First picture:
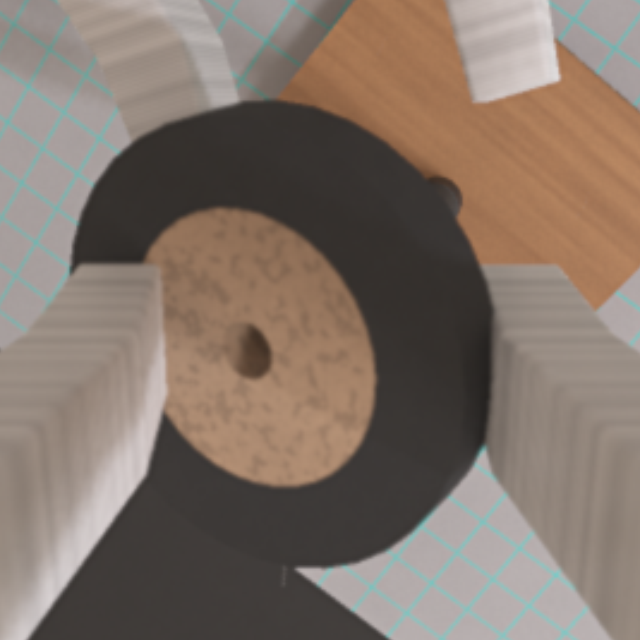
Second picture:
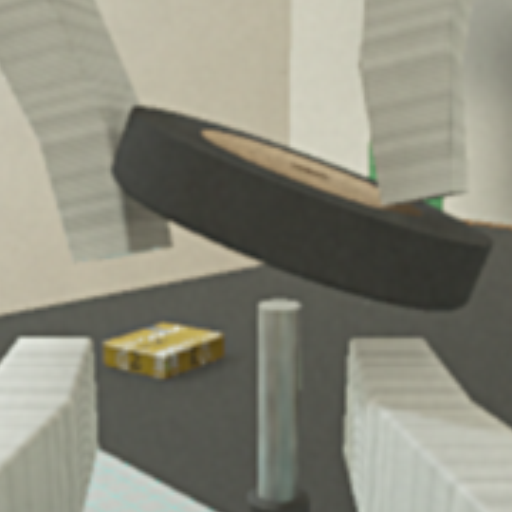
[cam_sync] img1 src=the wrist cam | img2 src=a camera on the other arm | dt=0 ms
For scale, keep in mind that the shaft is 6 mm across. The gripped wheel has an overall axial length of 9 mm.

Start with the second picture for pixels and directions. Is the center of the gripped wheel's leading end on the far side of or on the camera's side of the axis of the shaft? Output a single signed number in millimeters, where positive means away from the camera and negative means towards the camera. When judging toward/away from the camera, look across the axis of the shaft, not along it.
-7

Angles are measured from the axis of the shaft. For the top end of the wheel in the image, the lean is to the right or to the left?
right

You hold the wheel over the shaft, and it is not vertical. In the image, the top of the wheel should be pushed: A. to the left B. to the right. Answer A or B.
A

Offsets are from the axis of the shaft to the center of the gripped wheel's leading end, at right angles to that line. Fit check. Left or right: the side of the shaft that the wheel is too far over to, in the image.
Right

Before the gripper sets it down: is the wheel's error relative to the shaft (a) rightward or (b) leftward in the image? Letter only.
a
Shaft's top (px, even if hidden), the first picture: (340, 350)
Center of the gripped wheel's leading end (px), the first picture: (294, 322)
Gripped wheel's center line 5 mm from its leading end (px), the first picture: (269, 337)
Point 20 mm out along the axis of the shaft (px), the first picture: (302, 408)
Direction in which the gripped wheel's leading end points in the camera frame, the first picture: [0.53, -0.27, 0.80]
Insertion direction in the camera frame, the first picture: [0.22, -0.22, 0.95]
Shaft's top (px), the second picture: (279, 305)
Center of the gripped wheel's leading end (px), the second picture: (287, 236)
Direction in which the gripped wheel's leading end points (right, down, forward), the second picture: [-0.34, 0.91, 0.25]
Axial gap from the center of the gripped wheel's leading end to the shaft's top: 11 mm
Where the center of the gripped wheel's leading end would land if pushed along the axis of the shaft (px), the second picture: (287, 317)
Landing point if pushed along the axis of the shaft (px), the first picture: (316, 295)

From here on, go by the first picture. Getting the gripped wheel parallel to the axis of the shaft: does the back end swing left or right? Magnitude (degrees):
Right, 20°

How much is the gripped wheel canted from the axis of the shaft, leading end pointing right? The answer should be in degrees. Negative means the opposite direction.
20
